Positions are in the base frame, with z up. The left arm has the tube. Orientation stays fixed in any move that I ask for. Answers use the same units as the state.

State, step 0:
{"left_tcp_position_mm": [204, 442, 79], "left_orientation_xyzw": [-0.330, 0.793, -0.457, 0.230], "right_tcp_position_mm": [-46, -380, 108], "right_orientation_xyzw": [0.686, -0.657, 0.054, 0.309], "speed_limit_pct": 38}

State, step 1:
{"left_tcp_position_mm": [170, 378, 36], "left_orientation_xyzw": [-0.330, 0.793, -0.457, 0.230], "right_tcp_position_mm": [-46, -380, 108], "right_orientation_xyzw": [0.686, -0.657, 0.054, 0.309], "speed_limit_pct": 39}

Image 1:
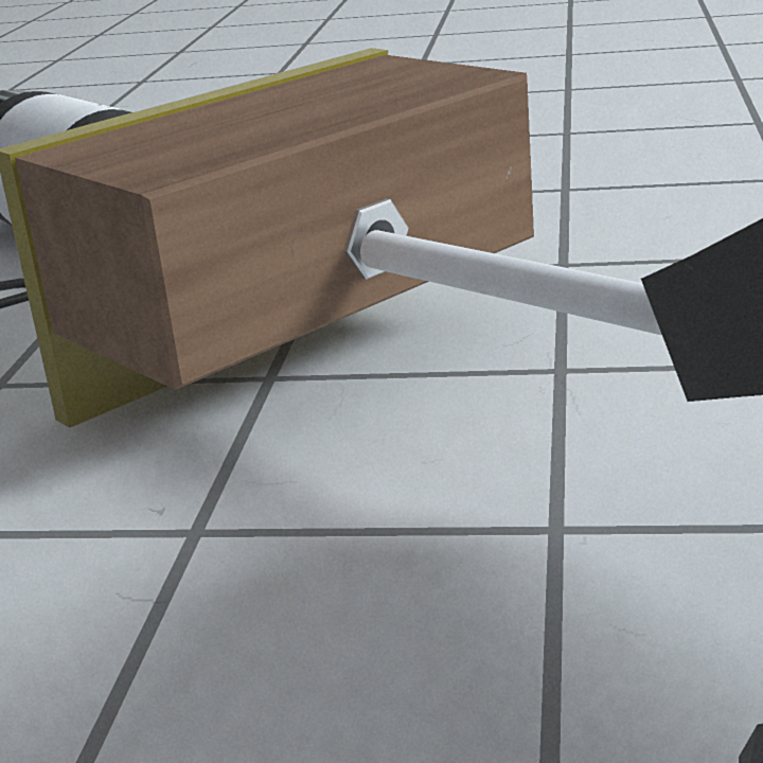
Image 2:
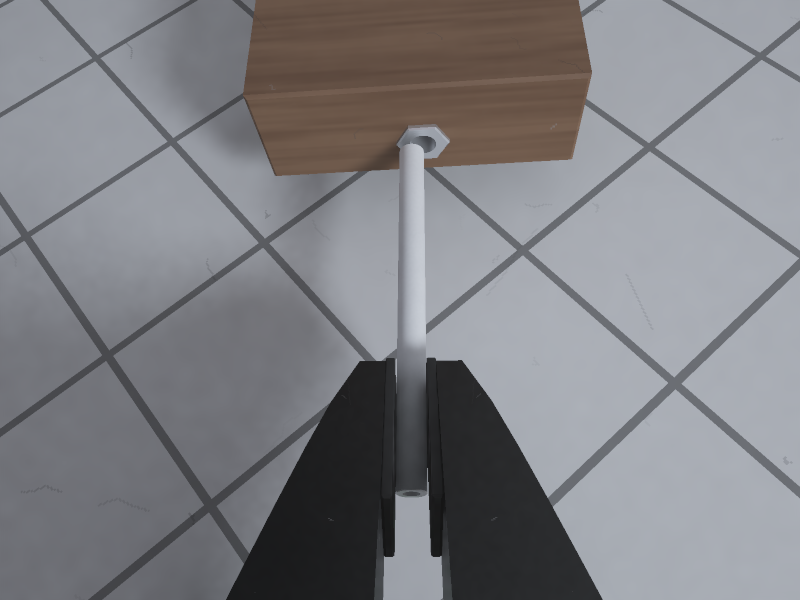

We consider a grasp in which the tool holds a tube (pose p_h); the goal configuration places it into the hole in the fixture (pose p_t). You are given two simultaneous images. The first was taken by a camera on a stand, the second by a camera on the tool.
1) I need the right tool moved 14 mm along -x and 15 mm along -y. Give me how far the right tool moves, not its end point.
[-14, -15, 0]

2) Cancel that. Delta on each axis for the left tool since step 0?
[-34, -64, -43]
